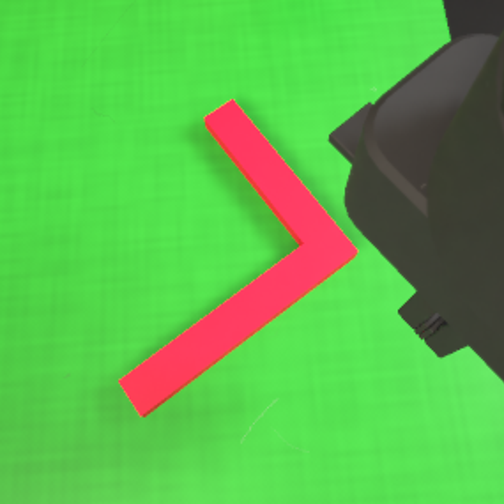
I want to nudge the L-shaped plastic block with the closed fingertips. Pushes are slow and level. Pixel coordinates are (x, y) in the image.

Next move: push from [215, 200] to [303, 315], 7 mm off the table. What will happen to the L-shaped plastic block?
It slides along with almost no turn.
